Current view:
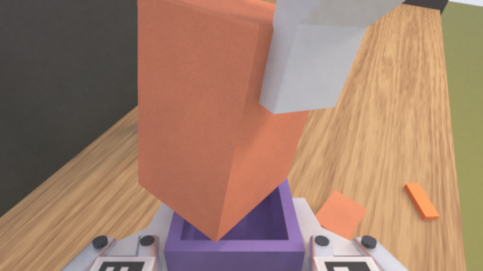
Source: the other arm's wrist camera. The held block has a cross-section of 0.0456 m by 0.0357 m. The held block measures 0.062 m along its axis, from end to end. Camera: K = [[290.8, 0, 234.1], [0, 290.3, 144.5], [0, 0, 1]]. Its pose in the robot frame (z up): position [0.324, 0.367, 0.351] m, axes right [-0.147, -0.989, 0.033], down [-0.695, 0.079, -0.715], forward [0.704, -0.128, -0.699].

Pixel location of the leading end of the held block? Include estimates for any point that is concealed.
(218, 182)
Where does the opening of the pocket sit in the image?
(234, 193)
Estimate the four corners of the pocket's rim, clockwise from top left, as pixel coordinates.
(195, 160), (273, 160), (289, 240), (180, 240)
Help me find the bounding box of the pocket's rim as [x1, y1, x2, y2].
[180, 160, 289, 240]
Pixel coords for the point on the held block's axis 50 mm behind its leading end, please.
(242, 50)
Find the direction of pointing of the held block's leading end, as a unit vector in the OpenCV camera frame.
[-0.17, 0.84, 0.52]
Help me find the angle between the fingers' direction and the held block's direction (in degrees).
4°
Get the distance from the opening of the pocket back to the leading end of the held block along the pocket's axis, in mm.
8 mm
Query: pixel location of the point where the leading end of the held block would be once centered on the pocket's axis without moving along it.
(234, 178)
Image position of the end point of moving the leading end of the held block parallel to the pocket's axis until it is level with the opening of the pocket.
(218, 197)
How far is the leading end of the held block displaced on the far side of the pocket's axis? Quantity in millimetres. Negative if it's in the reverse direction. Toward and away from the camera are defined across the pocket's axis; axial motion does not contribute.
-2
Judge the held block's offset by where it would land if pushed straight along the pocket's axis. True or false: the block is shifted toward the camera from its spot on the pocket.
True
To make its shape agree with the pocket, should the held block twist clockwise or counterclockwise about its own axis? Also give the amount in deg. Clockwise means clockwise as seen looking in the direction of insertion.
counterclockwise, 37°
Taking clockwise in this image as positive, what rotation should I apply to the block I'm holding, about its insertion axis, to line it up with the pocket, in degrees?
-37°
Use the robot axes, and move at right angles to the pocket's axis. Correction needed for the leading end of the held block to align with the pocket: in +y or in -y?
-y
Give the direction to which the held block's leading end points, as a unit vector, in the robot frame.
[-0.19, 0.17, -0.97]
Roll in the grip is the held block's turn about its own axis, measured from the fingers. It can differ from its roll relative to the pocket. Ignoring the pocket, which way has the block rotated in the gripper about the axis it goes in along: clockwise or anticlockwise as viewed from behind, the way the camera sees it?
anticlockwise
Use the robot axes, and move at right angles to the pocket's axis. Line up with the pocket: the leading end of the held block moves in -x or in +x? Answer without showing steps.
+x
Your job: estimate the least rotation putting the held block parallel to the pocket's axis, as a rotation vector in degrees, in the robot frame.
[-9, 2, 2]
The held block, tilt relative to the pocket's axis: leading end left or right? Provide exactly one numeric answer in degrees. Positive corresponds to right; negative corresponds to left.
-10
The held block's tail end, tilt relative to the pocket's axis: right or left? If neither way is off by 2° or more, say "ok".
right
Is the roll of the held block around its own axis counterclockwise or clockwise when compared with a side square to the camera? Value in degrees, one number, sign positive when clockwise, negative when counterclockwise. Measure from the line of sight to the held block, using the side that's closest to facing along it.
+33
